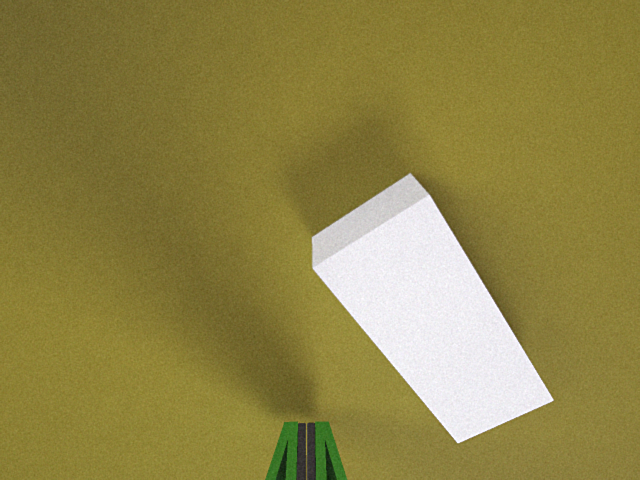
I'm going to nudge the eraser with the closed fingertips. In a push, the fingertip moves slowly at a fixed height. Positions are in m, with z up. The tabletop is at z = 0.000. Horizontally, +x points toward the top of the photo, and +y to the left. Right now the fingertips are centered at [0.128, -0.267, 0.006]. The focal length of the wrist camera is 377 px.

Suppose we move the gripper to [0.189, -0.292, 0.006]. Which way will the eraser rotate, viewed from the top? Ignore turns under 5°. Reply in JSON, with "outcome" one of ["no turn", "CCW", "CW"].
{"outcome": "CW"}

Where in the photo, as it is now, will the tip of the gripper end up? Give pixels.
[429, 222]
